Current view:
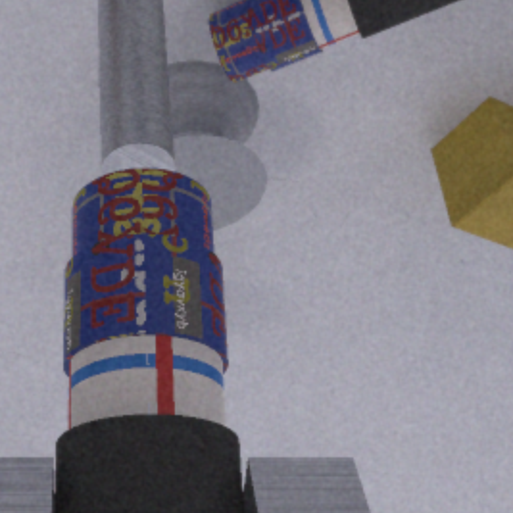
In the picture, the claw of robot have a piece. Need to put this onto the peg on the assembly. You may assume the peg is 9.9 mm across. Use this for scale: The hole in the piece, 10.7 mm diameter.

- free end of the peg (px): (138, 170)
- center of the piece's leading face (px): (141, 206)
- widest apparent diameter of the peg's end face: 74 px
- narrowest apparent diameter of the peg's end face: 51 px
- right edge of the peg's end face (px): (175, 167)
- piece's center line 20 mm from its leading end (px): (145, 355)
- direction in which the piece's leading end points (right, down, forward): [0.00, -0.91, 0.40]
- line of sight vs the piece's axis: 58 deg
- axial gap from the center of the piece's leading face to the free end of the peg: 11 mm
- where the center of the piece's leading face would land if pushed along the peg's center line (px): (138, 140)
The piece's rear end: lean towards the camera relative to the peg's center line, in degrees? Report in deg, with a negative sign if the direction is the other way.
-8
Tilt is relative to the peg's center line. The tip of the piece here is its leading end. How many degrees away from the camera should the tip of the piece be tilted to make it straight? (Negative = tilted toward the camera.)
8°
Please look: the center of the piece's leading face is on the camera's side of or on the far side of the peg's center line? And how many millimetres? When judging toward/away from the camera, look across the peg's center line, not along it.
5 mm to the camera's side
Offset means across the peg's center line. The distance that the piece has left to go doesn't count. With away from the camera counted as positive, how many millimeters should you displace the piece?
5 mm
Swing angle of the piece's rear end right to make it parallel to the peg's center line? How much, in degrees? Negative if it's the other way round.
+1
